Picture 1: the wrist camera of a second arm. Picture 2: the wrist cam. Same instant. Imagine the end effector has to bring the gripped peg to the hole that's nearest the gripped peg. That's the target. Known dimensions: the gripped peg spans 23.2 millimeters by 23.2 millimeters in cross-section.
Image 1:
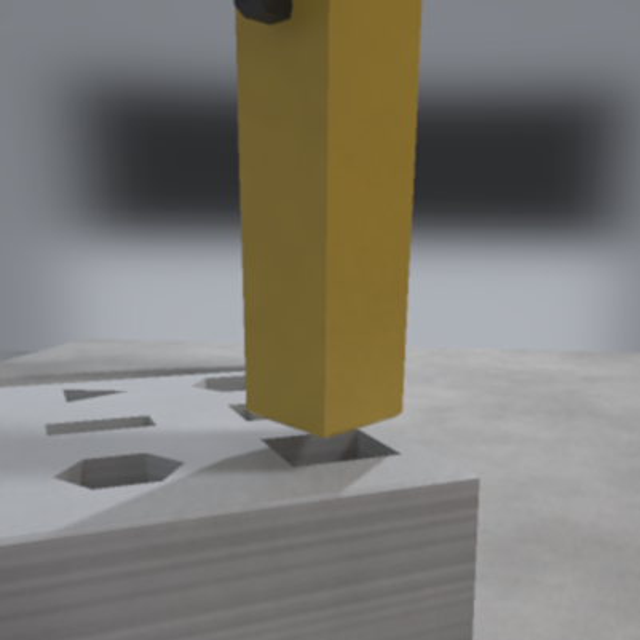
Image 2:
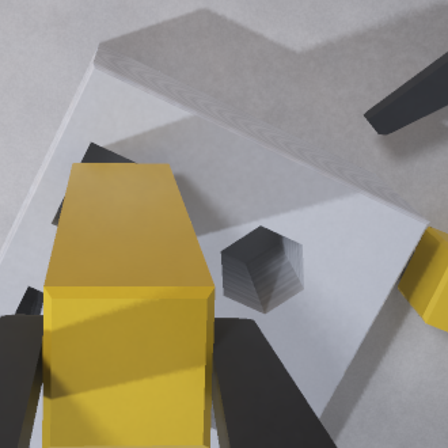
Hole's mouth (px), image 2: (113, 202)
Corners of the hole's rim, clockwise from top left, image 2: (90, 141), (175, 180), (135, 261), (51, 223)
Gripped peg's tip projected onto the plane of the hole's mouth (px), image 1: (325, 448)
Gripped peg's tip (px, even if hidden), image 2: (120, 208)
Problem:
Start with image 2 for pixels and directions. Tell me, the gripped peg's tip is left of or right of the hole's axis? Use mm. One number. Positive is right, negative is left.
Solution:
1.7
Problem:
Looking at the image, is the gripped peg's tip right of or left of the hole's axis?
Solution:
Right
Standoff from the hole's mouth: 7.0 mm
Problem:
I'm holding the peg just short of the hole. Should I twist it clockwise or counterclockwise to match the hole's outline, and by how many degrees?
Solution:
Clockwise, 24 degrees.
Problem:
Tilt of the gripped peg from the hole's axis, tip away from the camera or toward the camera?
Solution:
Away
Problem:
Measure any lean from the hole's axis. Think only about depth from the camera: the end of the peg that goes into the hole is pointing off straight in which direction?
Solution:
Away from the camera
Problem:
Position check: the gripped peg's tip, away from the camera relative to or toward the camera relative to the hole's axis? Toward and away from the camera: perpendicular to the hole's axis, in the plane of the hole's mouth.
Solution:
Toward
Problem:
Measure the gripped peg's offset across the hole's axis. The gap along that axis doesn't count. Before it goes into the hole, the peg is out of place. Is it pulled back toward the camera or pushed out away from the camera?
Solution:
Pulled back
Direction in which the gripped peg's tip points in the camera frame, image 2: [-0.05, -0.10, 0.99]
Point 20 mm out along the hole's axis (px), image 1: (327, 353)
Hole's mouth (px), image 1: (328, 446)
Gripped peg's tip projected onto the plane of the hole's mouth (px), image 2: (120, 199)
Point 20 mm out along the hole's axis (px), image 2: (111, 230)
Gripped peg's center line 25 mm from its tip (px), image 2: (121, 240)
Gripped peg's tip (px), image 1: (324, 416)
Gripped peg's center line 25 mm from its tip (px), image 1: (326, 296)
